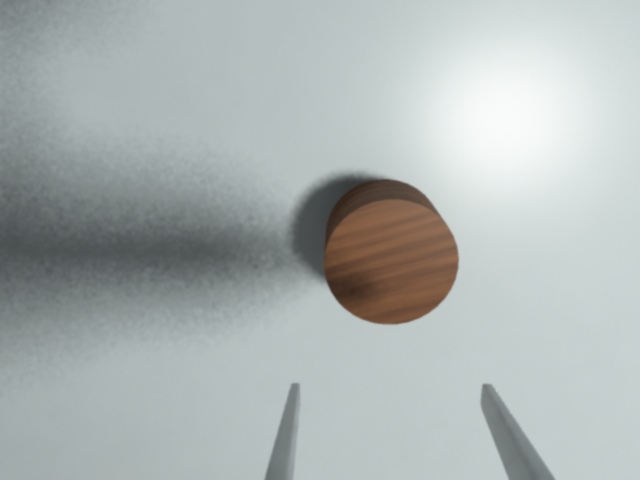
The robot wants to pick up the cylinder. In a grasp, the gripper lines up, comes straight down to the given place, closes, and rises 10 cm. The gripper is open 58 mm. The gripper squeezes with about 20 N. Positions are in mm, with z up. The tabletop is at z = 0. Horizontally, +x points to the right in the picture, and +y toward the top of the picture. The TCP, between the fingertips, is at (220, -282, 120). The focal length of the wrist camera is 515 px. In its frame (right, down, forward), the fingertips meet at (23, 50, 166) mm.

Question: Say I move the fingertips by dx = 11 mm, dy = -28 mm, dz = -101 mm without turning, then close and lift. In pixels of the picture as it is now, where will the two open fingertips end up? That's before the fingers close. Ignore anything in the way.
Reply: (334, 322) and (445, 322)

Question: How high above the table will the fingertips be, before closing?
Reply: 18 mm

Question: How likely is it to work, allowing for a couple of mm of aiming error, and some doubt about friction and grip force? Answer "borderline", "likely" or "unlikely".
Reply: unlikely
